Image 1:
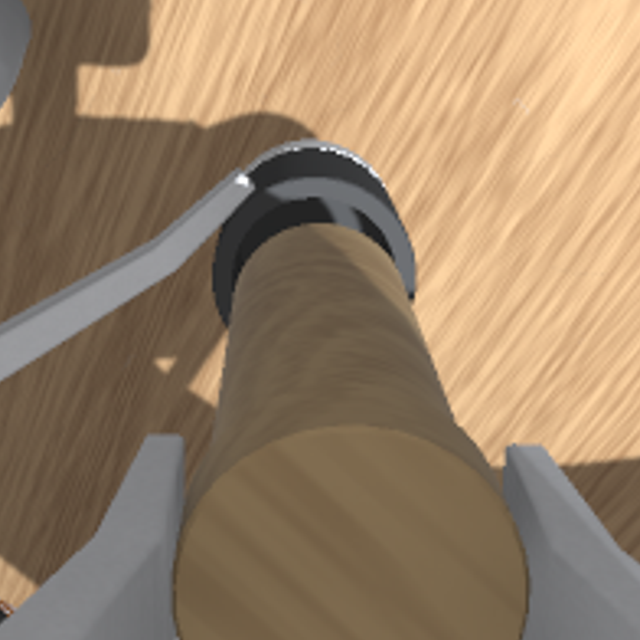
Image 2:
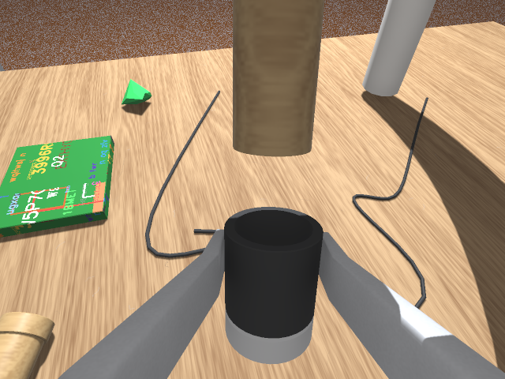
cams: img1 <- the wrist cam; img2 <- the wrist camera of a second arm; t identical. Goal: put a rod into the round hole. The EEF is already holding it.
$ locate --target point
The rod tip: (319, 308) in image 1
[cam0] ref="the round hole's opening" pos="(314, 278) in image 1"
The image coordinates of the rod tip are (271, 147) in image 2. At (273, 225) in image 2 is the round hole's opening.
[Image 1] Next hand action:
Move the rod 2.8 mm down in the image. Then slide it straight in.
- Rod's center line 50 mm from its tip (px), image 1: (330, 414)
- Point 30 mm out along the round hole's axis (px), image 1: (318, 322)
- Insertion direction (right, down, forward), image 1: [0.02, -0.23, 0.97]
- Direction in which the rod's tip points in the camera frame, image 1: [0.02, -0.23, 0.97]
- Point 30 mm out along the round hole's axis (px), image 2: (277, 152)
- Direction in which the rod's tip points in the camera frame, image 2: [-0.02, 0.94, 0.34]
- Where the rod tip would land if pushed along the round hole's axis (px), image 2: (268, 223)
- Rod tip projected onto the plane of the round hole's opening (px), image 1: (314, 264)
